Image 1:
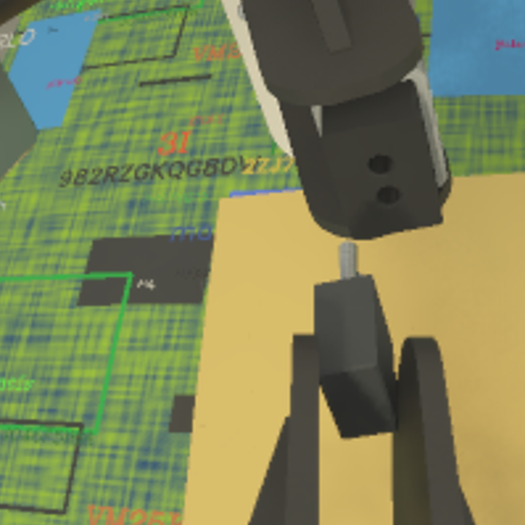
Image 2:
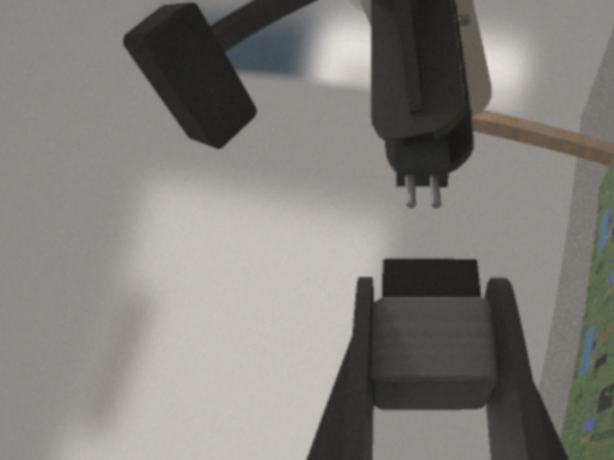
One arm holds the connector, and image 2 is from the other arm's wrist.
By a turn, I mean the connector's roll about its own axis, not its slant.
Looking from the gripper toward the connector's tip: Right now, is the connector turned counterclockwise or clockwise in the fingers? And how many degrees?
Counterclockwise, 17°
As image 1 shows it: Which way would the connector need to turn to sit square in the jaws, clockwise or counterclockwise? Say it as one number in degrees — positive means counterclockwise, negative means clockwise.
-17
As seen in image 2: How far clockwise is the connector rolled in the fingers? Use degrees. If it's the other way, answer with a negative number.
17
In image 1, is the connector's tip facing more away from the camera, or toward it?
Away
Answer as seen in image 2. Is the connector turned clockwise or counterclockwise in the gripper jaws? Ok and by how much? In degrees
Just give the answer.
Clockwise, 17°
